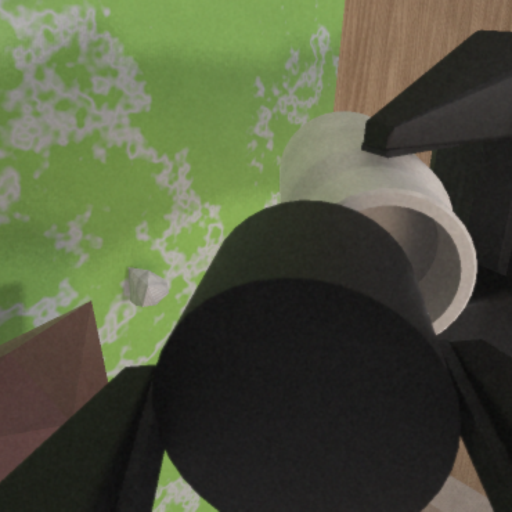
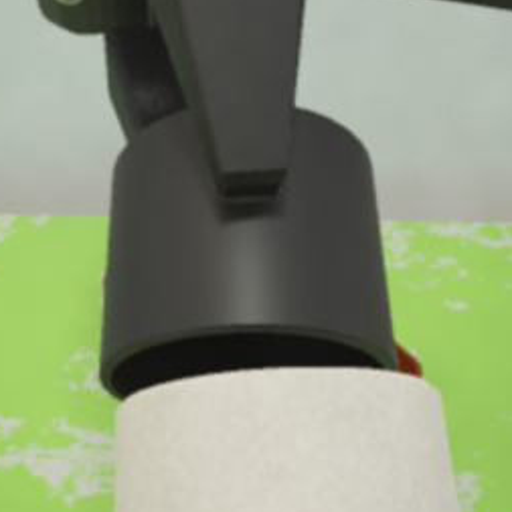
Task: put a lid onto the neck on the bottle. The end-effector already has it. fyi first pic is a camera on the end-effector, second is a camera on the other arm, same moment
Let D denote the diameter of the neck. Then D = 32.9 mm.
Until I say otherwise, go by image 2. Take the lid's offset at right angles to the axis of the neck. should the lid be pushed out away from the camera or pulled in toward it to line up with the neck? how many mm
pulled in toward the camera, 13.7 mm
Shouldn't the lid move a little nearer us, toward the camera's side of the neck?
Yes
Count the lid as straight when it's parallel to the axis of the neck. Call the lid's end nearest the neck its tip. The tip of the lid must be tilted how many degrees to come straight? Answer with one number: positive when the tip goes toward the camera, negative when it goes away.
-6°
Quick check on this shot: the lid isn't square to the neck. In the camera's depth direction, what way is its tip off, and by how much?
Toward the camera, 6°
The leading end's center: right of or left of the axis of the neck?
Left
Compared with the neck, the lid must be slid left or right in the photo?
Right
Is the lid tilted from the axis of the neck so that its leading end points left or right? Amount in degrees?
2° left
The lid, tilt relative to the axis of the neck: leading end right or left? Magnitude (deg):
2° left
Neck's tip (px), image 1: (385, 275)
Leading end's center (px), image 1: (310, 299)
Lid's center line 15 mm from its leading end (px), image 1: (305, 349)
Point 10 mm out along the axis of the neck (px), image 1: (397, 304)
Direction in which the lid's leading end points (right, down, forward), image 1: [0.17, -0.23, 0.96]
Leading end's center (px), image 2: (246, 384)
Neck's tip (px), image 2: (274, 404)
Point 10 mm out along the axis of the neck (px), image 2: (267, 312)
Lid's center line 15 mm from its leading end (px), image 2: (243, 276)
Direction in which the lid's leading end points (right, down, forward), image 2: [0.00, 0.89, -0.46]
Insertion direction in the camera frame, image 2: [0.04, 0.93, -0.36]
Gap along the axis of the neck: 5.2 mm
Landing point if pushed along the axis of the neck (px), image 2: (249, 426)
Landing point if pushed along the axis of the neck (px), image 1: (308, 284)
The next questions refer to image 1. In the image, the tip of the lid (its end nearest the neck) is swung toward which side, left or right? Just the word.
right
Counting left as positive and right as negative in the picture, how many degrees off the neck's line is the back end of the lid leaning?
5°
